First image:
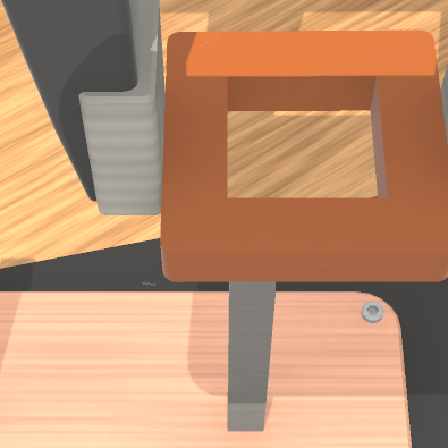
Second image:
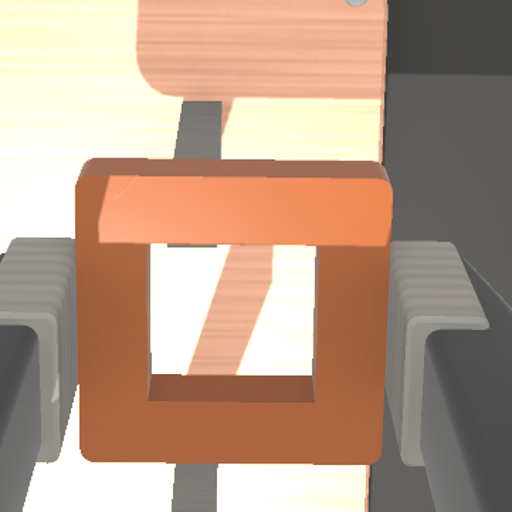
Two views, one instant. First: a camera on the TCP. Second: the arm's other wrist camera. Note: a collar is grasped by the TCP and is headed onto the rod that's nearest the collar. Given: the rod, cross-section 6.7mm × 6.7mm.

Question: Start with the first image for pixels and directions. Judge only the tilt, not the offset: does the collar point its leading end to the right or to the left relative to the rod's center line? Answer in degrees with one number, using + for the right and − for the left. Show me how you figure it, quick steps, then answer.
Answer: Leading end at (301, 168)
10 mm back along its center line: (306, 115)
If it were straight, that would be at (306, 115)
The difference has a component of 0.0 px to the left
At about 8.57 px/mm, that's 0.0 / 8.57 = 0.0 mm
Its rear end leans asin(0.0 / 10) = 0° that way
Final answer: 0

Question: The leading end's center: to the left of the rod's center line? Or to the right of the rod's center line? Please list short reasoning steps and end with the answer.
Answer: Leading end at (301, 168), rod at (252, 272)
Gap along the axis ≈ 24.4 mm
Pushed straight on, it lands at (289, 272)
Its miss has a component of 37.5 px to the right
Scale that way ≈ 6.87 px/mm
Offset = 37.5 / 6.87 = 5.5 mm
Final answer: right

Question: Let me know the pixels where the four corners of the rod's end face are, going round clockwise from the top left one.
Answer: (229, 253), (274, 253), (275, 292), (229, 292)

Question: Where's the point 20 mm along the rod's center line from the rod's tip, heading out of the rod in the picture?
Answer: (256, 189)

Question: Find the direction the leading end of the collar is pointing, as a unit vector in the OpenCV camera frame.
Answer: [0.02, 0.48, 0.88]

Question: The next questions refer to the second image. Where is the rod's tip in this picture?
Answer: (191, 224)

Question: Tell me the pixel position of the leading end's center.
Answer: (232, 300)

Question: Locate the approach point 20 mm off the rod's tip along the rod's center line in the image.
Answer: (185, 284)

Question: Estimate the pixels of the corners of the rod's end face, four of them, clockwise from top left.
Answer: (166, 200), (217, 200), (217, 248), (166, 247)

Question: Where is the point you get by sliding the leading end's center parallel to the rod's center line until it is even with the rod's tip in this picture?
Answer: (233, 224)

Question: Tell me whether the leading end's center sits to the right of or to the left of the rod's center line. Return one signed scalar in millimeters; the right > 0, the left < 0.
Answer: +5.5

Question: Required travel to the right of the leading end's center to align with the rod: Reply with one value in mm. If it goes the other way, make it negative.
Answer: -5.5
